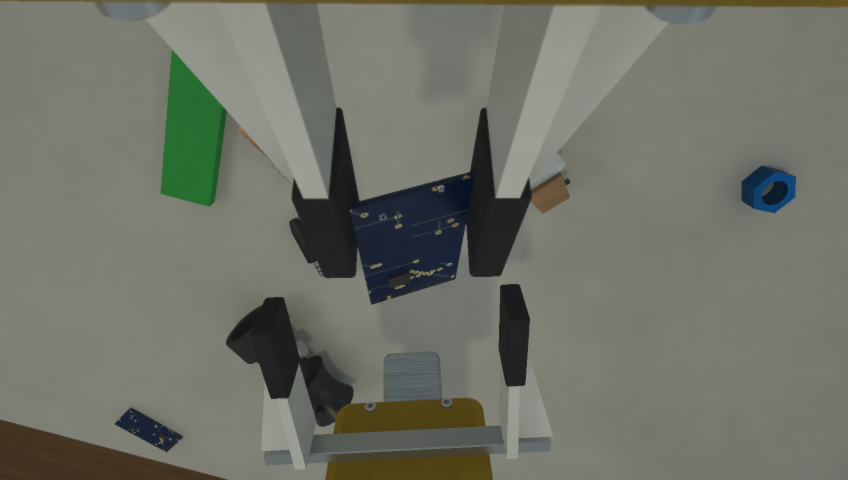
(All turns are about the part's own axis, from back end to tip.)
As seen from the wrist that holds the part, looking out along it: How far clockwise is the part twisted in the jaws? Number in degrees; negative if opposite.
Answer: -17.4
